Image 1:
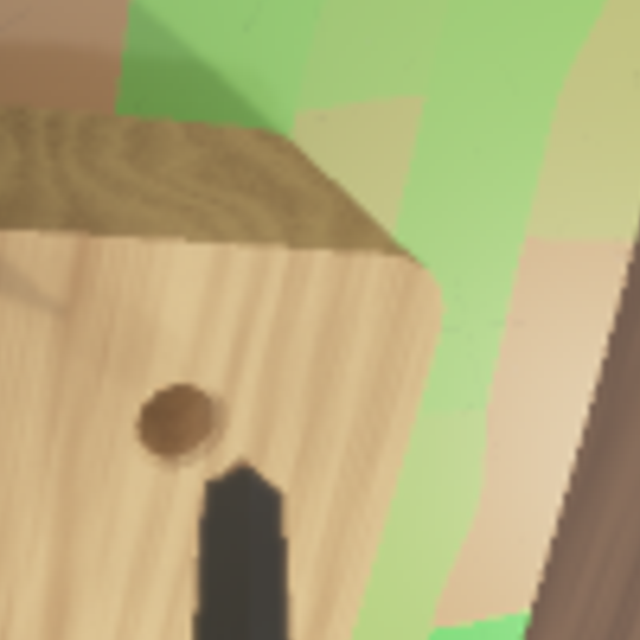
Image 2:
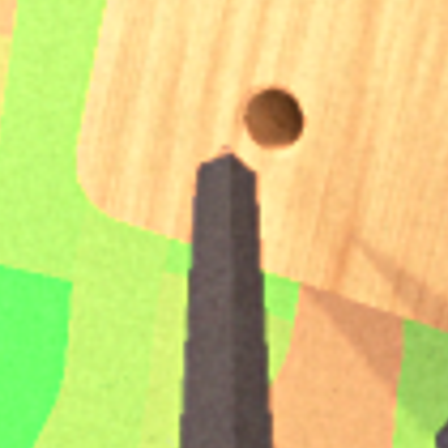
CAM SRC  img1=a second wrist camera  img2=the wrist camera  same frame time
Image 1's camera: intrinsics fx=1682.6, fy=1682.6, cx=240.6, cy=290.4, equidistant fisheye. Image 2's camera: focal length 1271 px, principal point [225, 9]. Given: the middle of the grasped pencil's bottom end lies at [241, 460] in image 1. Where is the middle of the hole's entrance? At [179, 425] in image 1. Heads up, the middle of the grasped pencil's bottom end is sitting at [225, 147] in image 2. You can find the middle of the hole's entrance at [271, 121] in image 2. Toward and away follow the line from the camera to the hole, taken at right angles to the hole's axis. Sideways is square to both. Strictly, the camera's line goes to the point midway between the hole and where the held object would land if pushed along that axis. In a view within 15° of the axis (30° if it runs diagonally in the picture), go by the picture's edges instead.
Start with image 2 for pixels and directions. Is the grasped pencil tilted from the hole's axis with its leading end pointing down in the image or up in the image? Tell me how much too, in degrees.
up, 19°

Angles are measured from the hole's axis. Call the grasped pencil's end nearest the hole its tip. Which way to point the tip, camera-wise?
Toward the camera.

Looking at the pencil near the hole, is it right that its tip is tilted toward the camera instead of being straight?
No

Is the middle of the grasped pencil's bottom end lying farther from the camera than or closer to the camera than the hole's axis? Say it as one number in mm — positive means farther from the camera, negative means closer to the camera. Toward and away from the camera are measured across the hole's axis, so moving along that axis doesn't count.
4.2
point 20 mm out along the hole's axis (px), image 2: [232, 141]
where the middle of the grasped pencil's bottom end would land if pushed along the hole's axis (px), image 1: [204, 405]
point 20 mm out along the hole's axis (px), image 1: [230, 506]
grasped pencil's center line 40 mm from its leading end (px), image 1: [241, 605]
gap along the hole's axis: 14.1 mm
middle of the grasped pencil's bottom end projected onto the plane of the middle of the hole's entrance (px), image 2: [252, 133]
